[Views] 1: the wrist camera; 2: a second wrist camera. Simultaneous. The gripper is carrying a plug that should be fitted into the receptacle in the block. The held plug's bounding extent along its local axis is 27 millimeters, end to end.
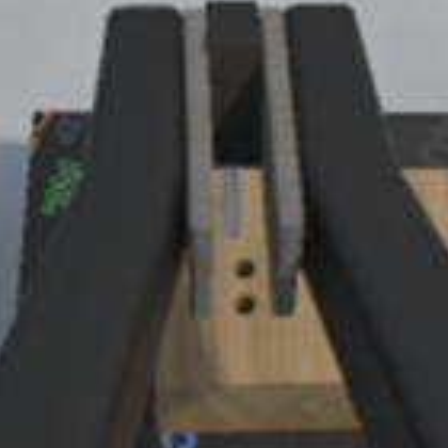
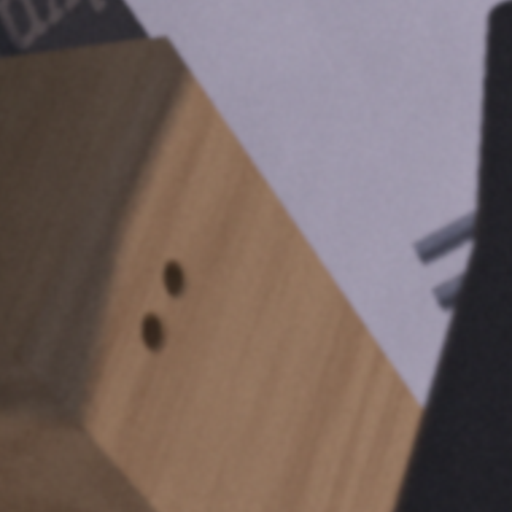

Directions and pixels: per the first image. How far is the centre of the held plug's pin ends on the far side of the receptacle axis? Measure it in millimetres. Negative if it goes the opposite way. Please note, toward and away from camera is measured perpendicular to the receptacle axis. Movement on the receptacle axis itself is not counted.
-2
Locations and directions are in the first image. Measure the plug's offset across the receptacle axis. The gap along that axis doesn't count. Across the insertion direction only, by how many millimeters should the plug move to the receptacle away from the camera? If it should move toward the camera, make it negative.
+2 mm
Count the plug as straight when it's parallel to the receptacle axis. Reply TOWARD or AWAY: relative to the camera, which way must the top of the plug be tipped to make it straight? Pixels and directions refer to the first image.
TOWARD
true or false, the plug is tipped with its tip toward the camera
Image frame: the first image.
true
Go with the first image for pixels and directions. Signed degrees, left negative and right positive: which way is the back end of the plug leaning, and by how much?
-3°
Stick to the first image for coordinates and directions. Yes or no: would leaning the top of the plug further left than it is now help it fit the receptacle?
no
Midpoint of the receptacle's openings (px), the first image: (244, 285)
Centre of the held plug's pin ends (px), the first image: (231, 222)
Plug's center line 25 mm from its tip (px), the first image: (233, 32)
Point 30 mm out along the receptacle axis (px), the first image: (253, 181)
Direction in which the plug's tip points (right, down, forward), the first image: [-0.04, 0.91, 0.41]
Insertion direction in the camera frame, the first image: [-0.10, 0.57, 0.82]
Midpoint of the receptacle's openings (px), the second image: (165, 303)
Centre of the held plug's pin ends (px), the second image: (428, 277)
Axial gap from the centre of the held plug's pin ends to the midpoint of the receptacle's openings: 24 mm
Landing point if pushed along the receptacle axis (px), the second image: (141, 306)
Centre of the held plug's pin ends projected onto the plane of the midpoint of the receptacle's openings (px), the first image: (227, 300)
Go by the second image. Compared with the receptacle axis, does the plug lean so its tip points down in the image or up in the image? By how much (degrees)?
Down, 23°
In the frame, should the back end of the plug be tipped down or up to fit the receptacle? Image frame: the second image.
down
